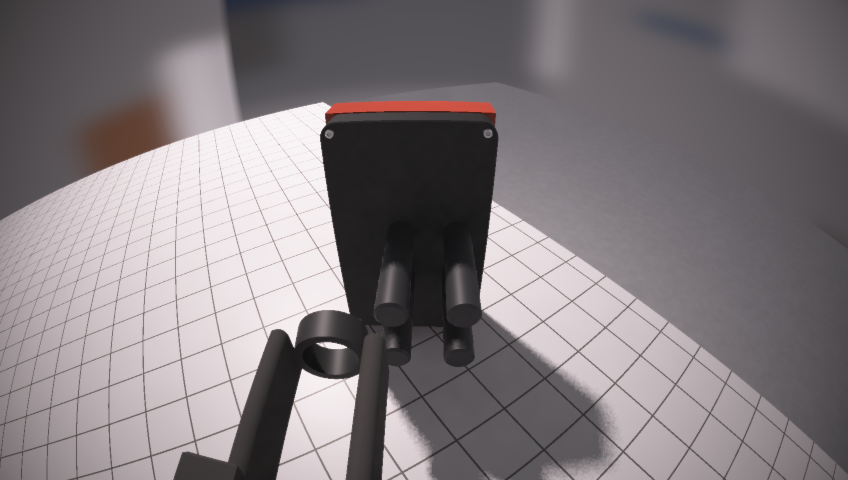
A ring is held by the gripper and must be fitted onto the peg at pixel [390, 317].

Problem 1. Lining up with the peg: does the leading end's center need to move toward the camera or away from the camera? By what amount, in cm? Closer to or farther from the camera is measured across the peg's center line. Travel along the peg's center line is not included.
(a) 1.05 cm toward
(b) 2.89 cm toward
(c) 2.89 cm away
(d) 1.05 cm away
d

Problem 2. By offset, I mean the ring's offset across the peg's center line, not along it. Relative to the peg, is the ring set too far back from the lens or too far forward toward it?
Too far forward toward the lens, 10.5 mm.

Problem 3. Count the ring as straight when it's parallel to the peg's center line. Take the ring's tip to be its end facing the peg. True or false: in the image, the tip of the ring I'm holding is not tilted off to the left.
False

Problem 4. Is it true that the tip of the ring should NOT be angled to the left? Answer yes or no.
yes
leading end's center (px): (333, 333)
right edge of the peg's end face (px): (405, 319)
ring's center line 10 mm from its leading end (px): (330, 356)
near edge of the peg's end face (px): (393, 307)
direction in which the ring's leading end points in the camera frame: [-0.09, -0.59, 0.80]
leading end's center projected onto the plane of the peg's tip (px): (344, 289)
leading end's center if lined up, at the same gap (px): (386, 360)
